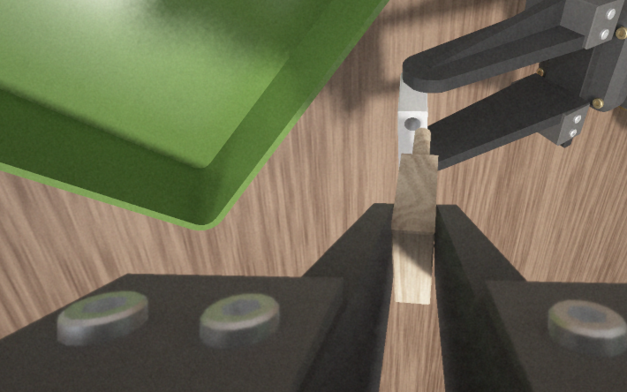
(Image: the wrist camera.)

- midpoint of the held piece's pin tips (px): (422, 157)
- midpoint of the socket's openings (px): (412, 150)
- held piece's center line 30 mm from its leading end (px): (414, 241)
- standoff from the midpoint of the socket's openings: 6 mm
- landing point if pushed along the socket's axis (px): (422, 145)
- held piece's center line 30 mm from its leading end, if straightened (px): (422, 237)
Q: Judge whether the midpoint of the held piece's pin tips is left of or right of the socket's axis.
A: right
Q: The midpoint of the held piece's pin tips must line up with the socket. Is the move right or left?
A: left
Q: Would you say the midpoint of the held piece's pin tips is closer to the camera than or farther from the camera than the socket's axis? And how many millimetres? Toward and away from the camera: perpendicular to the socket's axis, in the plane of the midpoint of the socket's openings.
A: closer, 2 mm
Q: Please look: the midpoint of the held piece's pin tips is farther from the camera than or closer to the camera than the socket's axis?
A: closer
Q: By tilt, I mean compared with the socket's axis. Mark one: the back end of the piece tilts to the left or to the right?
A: left
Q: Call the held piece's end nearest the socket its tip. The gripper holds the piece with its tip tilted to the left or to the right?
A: The tip is tilted to the right.
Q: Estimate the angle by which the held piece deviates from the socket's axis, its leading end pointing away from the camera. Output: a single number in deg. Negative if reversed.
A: -4
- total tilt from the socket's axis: 5°
